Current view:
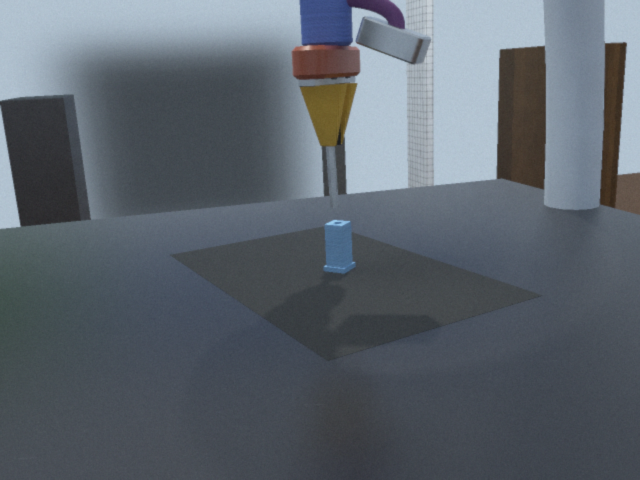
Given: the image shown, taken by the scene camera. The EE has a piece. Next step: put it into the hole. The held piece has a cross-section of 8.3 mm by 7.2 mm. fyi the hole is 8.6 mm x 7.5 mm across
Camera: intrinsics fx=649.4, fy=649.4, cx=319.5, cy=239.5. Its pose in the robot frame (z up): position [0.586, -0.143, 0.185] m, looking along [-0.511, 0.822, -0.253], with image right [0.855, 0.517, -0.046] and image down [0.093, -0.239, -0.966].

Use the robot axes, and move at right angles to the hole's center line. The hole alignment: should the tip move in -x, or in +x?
+x
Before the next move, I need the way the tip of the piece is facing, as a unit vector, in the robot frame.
[0.08, -0.08, -0.99]
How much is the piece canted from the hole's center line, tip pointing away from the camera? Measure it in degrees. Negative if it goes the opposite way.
-6.5
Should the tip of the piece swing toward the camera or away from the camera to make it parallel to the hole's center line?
away
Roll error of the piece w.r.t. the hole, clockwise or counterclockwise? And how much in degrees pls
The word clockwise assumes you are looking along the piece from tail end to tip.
Hard to tell from this view: probably between 6.0° clockwise and 47.0° counterclockwise. A closer look or another angle would help.
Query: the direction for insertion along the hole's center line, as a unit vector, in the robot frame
[0.00, 0.00, -1.00]
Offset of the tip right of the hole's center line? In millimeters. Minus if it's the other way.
-2.4
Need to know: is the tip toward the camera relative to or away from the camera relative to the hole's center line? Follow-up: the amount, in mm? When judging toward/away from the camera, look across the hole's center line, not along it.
Hard to tell from this view: somewhere between 6.0 mm toward and 11.0 mm away. A closer look or another angle would help.
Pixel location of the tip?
(334,207)
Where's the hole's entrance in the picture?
(337,222)
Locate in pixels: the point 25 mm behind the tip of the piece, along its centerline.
(332,181)
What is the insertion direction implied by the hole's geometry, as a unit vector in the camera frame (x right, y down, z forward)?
[0.05, 0.97, 0.25]
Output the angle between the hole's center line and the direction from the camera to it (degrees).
76.8
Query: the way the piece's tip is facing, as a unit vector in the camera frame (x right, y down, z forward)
[0.08, 0.99, 0.14]
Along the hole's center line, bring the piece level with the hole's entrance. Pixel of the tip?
(335,222)
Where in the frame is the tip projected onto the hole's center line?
(337,207)
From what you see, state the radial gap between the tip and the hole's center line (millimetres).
2.6
